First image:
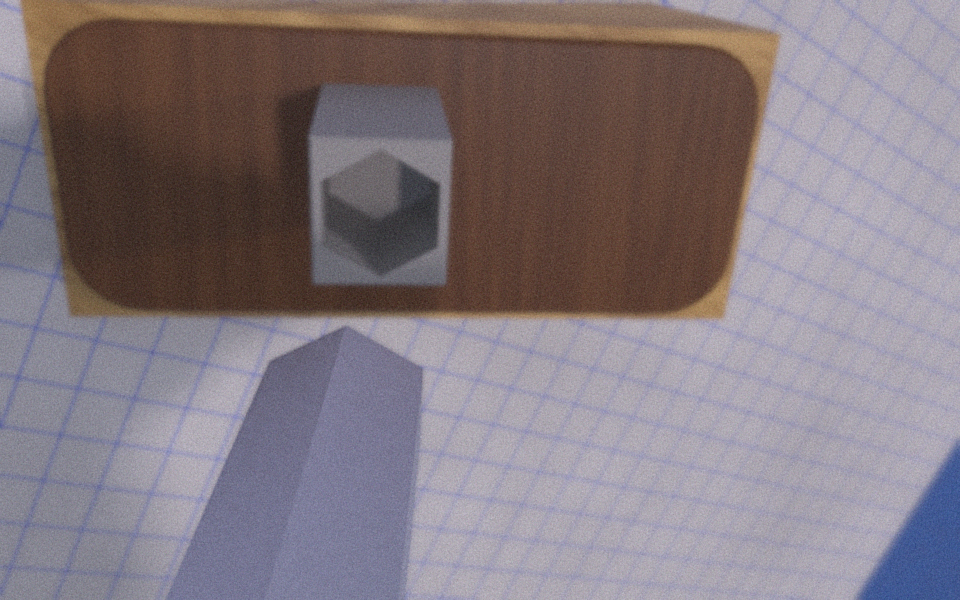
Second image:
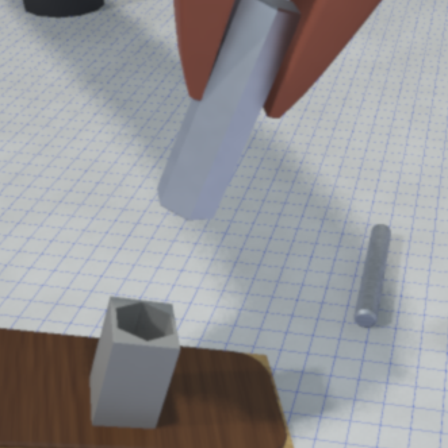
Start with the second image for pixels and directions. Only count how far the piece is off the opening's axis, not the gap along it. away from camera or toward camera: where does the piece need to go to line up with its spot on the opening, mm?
toward camera, 6.7 mm
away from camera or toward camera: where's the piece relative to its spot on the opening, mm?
away from camera, 6.7 mm
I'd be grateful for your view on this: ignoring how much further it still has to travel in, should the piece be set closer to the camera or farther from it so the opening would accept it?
closer
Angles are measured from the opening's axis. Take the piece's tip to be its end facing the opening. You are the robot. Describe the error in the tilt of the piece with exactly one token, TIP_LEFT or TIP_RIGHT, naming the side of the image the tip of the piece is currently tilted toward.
TIP_LEFT
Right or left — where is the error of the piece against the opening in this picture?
Right
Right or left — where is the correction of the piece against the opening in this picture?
Left
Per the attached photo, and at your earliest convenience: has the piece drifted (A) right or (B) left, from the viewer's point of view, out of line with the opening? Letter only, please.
A
